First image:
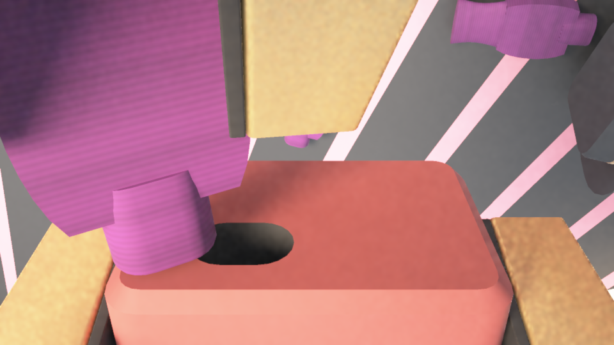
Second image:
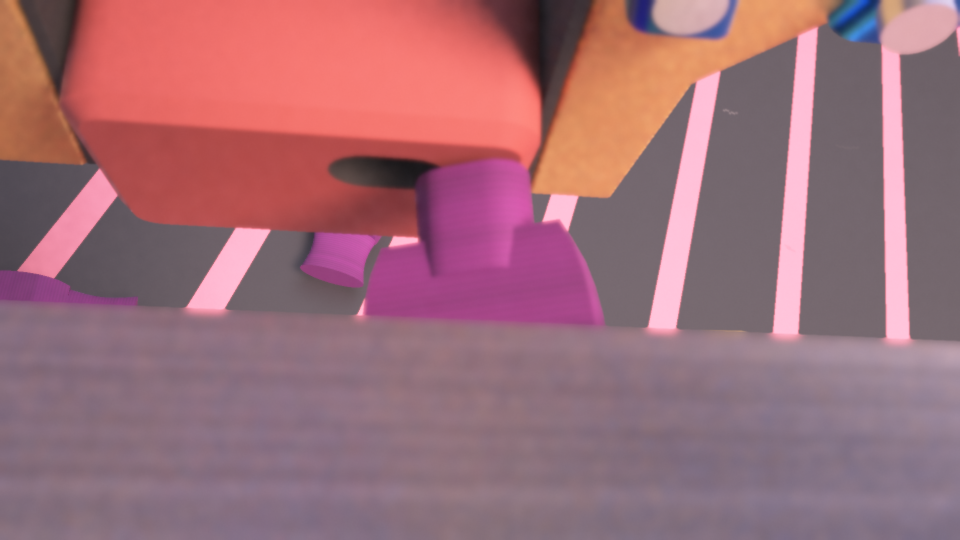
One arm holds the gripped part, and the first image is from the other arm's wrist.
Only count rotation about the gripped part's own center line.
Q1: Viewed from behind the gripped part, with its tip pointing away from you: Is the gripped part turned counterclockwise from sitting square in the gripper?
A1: Yes

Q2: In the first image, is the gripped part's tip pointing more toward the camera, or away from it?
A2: Away

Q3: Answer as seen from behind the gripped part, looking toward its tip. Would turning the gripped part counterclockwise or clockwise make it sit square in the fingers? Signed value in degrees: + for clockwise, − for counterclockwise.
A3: 16
